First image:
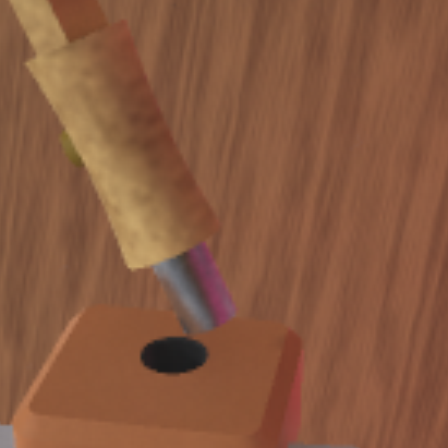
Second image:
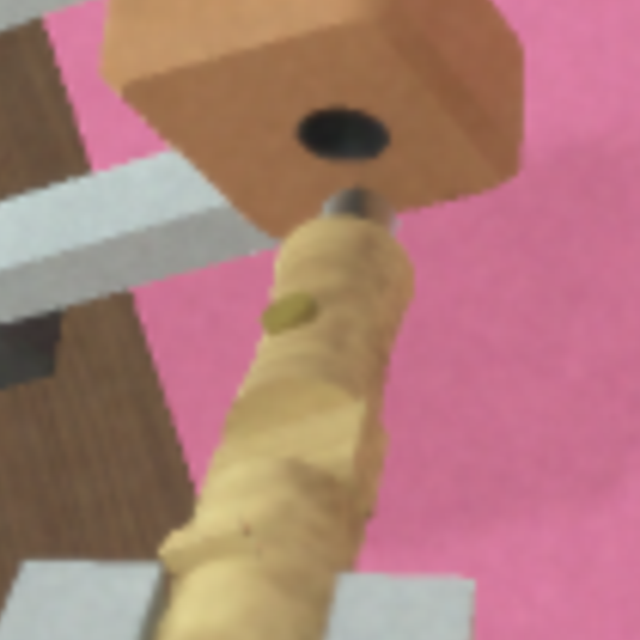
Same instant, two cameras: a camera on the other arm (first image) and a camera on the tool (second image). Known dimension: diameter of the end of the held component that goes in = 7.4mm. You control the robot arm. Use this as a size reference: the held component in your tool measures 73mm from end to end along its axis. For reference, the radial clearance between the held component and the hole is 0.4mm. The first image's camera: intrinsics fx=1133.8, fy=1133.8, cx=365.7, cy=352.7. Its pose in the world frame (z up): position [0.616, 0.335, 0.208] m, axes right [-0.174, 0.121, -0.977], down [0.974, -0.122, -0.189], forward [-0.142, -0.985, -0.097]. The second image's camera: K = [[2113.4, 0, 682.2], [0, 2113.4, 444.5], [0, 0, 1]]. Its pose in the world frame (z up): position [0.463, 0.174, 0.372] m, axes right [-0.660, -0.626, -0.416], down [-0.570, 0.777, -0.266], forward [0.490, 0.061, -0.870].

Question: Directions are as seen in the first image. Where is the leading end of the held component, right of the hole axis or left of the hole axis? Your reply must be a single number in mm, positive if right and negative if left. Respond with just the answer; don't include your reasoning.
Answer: +5

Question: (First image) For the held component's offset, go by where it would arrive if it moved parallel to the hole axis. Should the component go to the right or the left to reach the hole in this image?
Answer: The left

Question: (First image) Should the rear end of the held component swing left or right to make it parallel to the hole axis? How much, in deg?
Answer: 23° right

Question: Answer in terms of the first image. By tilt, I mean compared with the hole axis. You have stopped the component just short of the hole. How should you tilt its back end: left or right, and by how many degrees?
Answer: Right, 23°

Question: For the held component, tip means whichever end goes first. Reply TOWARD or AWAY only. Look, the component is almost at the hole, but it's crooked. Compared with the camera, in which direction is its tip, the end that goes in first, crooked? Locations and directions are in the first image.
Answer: TOWARD

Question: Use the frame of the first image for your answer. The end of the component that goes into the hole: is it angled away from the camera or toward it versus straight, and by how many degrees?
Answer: Toward the camera, 16°

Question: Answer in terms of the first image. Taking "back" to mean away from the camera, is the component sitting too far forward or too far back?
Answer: too far forward

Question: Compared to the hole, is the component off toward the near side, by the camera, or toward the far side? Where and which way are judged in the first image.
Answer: Toward the near side, 2 mm.

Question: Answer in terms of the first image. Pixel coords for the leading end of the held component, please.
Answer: [211, 321]

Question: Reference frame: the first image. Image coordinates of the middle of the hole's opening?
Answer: [174, 354]

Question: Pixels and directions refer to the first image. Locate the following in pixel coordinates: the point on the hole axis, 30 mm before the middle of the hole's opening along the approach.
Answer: [165, 143]

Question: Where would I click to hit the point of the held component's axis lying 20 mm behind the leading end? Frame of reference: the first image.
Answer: [142, 180]

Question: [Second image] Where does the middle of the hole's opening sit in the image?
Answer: [343, 135]

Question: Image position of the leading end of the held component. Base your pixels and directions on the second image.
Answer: [360, 219]

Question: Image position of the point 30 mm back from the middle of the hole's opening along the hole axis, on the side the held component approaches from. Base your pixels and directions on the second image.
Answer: [324, 412]

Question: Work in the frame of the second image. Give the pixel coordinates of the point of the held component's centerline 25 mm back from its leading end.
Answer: [324, 358]

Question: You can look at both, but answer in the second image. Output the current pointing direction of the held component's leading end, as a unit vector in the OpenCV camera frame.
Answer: [0.00, -0.57, 0.82]

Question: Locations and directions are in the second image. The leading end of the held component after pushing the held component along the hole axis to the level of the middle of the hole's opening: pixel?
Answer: [363, 166]

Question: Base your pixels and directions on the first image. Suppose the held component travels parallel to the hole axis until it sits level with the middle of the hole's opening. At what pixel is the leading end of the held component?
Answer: [212, 361]

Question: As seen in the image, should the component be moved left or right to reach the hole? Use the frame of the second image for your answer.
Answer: Left

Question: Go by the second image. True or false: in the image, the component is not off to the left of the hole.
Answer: True
